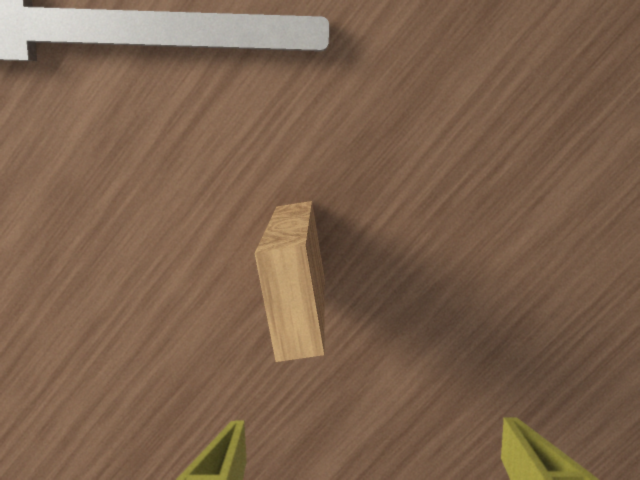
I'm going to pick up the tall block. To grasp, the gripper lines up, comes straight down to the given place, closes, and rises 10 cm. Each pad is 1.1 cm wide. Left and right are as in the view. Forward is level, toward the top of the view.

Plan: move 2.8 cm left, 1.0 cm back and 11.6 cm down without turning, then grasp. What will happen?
The fingers miss it, and close on air.
